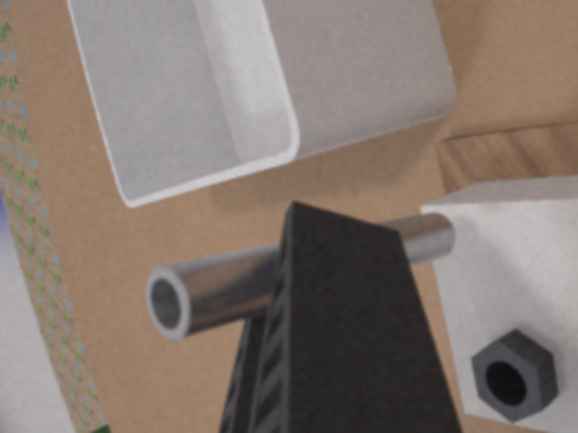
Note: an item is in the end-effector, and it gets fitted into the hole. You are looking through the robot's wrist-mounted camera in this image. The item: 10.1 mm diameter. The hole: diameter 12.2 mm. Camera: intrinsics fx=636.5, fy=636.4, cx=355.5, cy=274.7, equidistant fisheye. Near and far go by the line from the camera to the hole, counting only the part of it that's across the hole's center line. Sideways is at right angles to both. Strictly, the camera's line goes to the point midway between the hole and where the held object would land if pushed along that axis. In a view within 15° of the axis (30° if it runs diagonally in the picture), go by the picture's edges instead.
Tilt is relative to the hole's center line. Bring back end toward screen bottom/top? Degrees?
Toward screen bottom, 3°
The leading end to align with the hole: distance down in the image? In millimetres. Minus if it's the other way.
36.6
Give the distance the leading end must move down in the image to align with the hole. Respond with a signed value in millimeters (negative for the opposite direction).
36.6
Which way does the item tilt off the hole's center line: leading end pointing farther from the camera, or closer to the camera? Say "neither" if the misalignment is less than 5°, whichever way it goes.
farther
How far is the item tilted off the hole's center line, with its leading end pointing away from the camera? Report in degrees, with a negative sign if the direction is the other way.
15
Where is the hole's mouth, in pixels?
(505, 383)
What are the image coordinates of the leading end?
(434, 235)
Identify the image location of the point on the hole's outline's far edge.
(489, 391)
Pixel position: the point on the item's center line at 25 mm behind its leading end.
(364, 253)
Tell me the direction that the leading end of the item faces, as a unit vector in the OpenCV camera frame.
[0.62, -0.18, 0.77]
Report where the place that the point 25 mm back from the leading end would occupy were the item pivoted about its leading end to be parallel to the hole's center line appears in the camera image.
(349, 276)
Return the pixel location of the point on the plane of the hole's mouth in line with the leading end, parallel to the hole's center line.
(457, 224)
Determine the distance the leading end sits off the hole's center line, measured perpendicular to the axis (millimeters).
39.3
